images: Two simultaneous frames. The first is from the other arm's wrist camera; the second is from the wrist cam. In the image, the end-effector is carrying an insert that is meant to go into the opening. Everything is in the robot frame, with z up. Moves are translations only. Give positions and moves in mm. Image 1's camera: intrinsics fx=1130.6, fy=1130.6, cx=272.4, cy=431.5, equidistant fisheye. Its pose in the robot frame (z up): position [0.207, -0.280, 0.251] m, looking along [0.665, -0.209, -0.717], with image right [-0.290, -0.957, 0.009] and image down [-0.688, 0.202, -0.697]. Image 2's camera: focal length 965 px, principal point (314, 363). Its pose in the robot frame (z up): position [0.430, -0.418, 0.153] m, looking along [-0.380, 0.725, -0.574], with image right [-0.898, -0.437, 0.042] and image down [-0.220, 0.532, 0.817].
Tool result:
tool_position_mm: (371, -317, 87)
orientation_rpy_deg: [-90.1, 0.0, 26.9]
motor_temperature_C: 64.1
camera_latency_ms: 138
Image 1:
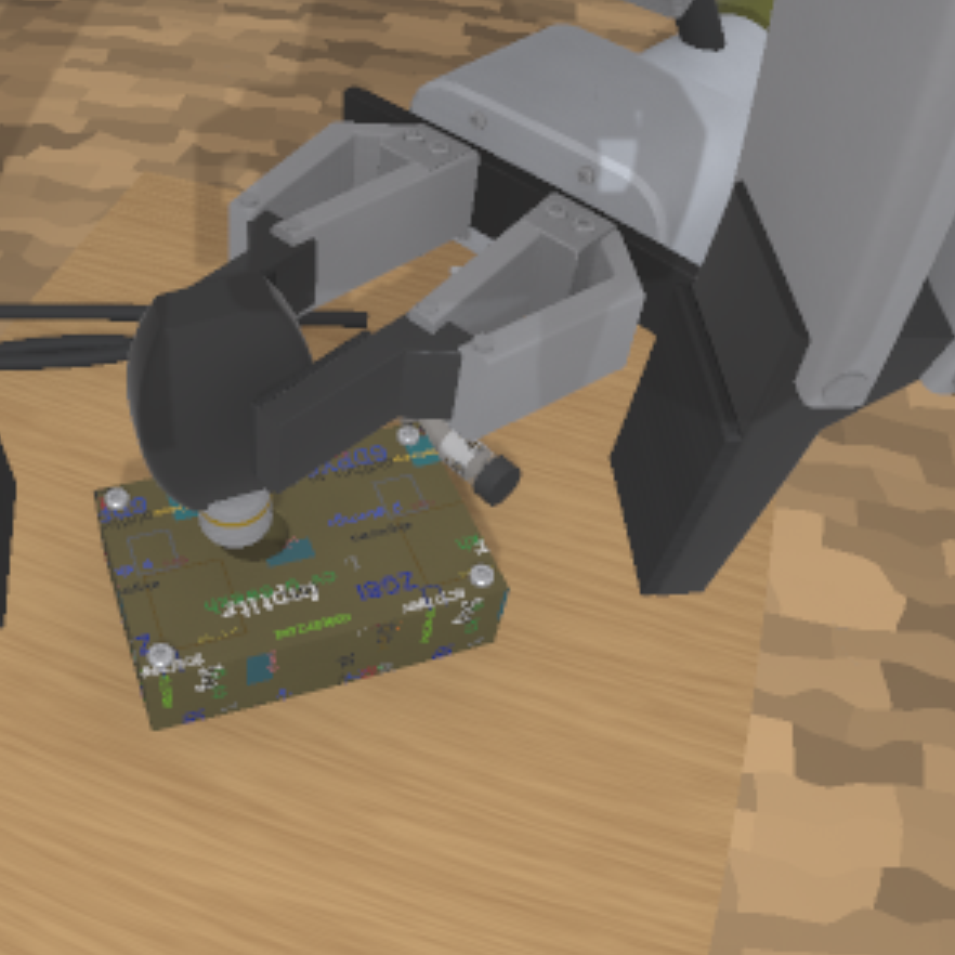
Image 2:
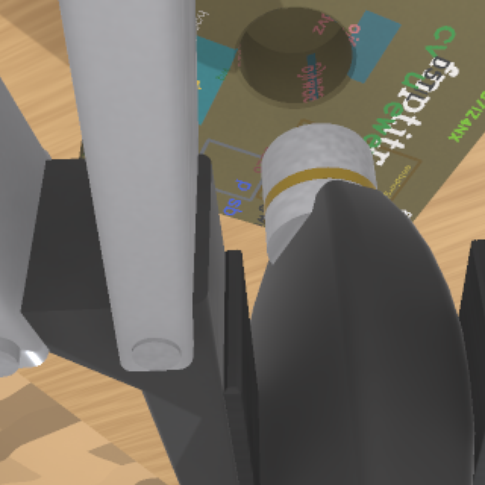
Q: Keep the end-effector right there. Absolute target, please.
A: (371, -317, 87)

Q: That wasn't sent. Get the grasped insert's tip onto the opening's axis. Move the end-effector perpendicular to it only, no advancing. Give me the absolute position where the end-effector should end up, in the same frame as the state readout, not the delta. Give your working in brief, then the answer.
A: Now at (371, -317, 87)
Move by (6, -6, 0)
x: 371 + 6 = 377
y: -317 - 6 = -323
z: 87 + 0 = 87
=> (377, -323, 87)
